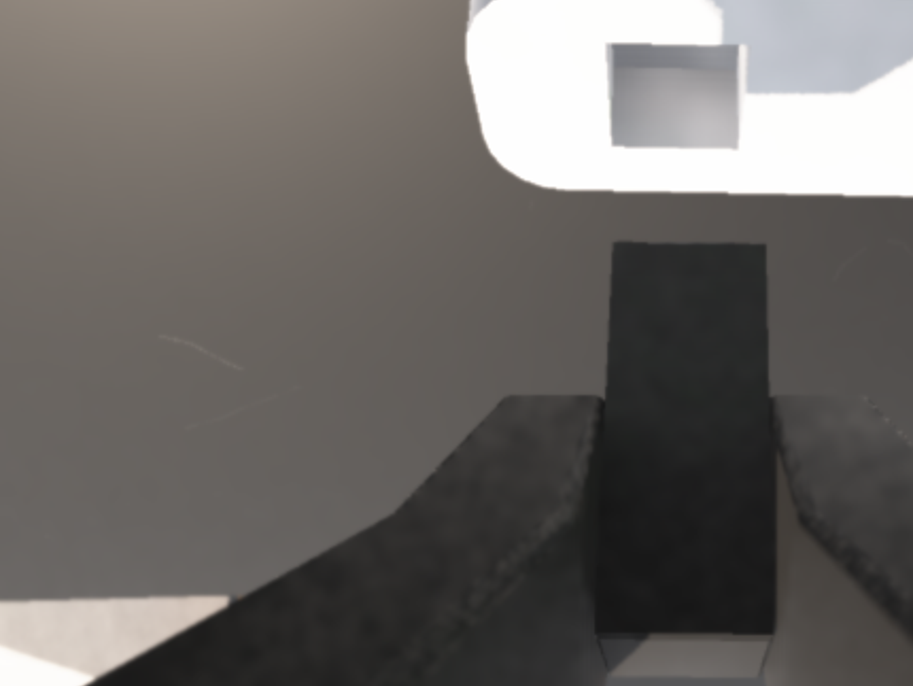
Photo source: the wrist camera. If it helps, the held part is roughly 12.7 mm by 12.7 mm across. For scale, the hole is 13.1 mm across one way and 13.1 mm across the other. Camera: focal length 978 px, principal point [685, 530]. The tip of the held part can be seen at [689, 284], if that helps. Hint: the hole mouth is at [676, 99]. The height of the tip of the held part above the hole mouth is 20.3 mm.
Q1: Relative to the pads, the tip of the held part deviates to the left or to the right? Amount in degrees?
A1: right, 0.7°
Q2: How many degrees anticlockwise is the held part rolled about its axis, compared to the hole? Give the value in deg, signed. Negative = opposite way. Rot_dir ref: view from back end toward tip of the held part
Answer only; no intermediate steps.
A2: 1.8
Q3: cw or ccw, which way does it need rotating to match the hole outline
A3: cw
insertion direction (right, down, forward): [0.00, -0.94, 0.35]
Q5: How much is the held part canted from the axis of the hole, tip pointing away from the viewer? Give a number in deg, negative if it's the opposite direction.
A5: 0.1
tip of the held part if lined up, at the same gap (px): [676, 280]
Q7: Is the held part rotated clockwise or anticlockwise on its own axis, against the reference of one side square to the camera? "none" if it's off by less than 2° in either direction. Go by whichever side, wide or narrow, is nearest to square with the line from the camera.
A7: none
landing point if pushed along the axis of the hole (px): [688, 105]
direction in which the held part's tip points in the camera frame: [0.01, -0.93, 0.36]
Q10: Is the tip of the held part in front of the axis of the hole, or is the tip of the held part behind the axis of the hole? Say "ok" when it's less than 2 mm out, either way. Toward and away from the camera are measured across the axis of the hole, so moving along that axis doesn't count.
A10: ok
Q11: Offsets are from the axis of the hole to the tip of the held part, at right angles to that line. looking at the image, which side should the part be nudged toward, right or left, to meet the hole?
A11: left
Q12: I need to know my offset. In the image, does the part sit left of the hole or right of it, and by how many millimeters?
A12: Right of it, 1.1 mm
